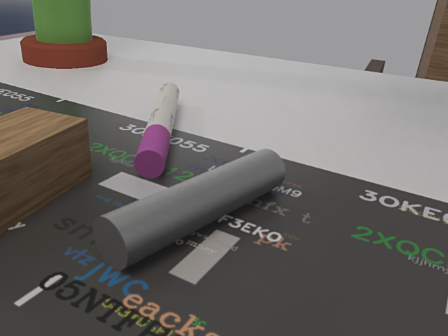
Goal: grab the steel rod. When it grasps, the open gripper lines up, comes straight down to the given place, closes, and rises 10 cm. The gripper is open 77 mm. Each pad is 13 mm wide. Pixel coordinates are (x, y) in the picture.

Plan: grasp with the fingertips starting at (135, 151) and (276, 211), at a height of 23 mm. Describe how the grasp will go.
The fingers miss it, and close on air.
